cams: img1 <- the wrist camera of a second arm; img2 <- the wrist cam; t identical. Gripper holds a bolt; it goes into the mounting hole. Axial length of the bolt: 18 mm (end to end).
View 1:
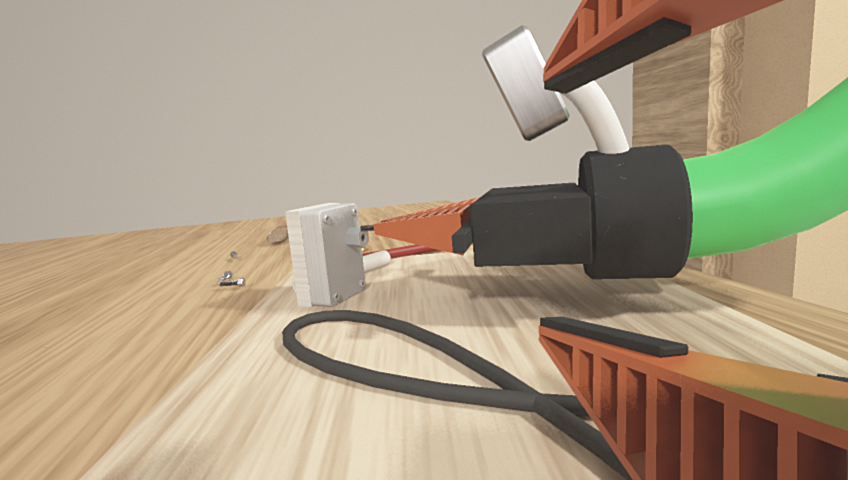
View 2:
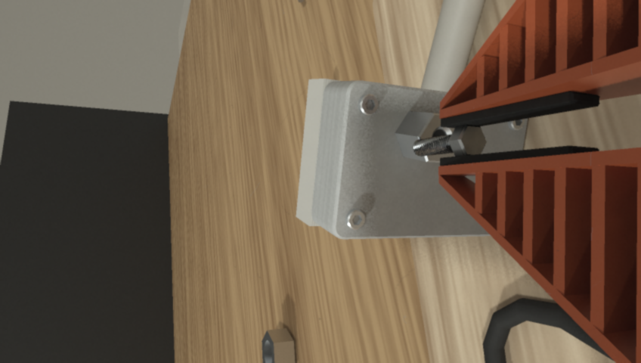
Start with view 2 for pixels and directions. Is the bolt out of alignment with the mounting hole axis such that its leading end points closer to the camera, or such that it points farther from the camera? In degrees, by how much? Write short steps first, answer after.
If it were straight, the bolt would be seen about 36° from end-on
It's seen about 35° from end-on
Its tail end leans 36 - 35 = 1° closer to the camera, so its leading end points farther from the camera
So: Farther, 1°
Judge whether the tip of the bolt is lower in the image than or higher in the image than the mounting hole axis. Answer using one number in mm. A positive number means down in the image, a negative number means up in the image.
3.0
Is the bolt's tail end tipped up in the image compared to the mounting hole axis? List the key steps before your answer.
Leading end at (419, 147)
10 mm back along its center line: (447, 144)
If it were straight, that would be at (447, 153)
The difference has a component of 9.0 px up in the image
At about 4.79 px/mm, that's 9.0 / 4.79 = 1.9 mm
Its tail end leans asin(1.9 / 10) = 11° that way, so its leading end points down in the image
So: Yes
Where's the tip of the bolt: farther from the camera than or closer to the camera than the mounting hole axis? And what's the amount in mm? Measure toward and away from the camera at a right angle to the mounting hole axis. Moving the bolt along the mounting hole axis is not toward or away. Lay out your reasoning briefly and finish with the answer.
View 2: leading end at (419, 147), mounting hole at (442, 138)
View 1: leading end at (361, 228), mounting hole at (364, 237)
Let g be the gap along the axis, d the offset away from view 2's camera, and s the offset downward in view 2
s ≈ 3.0 mm
In view 2 it looks -4.5 mm out along the axis: 0.62 g + 0.79 d - 0.02 s = -4.5
In view 1 it looks -5.7 mm across the axis (down is positive): 0.99 d + 0.12 s = -5.7
Solving: g = 0.6 mm, d = -6.1 mm
So: Closer, 6.1 mm
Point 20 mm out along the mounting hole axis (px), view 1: (391, 238)
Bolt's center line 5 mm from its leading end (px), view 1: (368, 228)
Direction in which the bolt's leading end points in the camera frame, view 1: [-0.97, 0.04, 0.25]
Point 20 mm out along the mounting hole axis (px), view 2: (505, 148)
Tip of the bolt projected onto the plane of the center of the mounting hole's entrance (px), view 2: (418, 147)
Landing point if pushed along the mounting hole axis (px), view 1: (360, 228)
